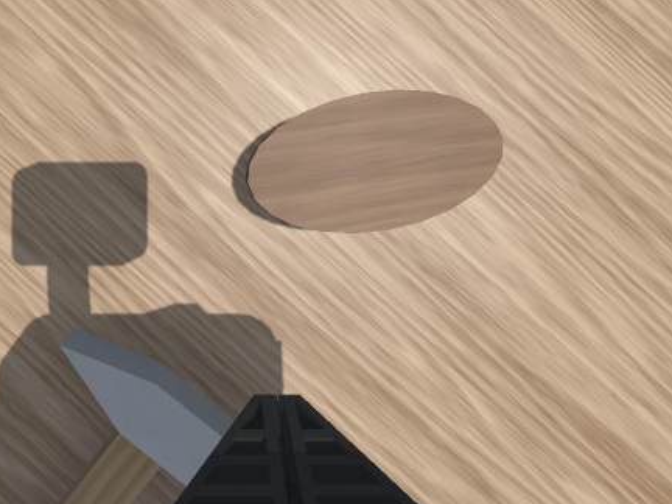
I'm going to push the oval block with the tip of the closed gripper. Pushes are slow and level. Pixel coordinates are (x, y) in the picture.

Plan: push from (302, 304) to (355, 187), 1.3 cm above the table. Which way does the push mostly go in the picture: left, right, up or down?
up

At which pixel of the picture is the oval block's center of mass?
(366, 161)

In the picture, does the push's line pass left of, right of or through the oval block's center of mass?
Through it

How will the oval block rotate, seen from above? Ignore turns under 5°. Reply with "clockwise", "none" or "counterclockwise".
none
